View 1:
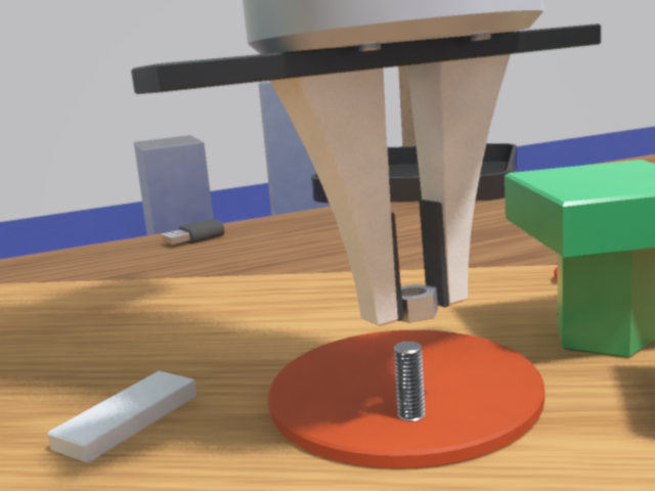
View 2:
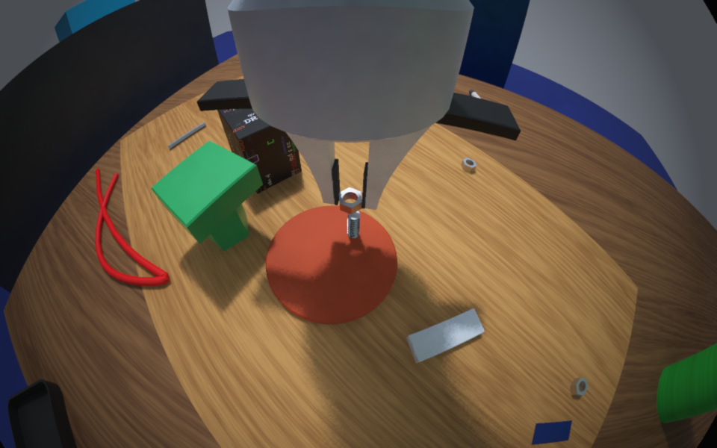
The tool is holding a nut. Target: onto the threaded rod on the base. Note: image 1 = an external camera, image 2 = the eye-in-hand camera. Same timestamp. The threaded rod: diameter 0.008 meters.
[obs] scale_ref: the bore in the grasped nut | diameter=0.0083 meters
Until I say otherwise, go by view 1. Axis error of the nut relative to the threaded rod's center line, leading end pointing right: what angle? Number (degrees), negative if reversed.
2
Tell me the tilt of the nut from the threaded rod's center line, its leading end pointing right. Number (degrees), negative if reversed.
2
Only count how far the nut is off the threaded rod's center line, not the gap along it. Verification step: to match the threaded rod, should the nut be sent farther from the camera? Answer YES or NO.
NO
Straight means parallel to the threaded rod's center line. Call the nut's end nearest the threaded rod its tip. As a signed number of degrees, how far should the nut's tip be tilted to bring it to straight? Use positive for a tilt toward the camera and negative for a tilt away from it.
-3°
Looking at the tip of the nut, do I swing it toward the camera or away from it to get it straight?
Away
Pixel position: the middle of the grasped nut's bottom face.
(413, 314)
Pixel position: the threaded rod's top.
(407, 346)
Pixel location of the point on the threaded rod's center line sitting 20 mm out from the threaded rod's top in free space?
(404, 279)
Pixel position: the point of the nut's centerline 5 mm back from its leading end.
(412, 297)
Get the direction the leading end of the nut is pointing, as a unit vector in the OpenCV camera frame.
[0.10, 0.97, 0.22]
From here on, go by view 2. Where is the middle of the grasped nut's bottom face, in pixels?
(350, 204)
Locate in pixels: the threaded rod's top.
(354, 214)
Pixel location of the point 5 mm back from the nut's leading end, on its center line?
(350, 199)
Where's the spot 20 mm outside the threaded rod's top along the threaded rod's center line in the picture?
(355, 192)
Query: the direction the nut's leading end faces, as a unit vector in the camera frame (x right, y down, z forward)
[0.00, 0.55, 0.84]
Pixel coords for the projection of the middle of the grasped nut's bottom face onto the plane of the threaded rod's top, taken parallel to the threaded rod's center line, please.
(350, 213)
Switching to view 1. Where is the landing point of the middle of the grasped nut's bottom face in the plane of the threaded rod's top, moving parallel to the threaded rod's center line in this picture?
(415, 344)
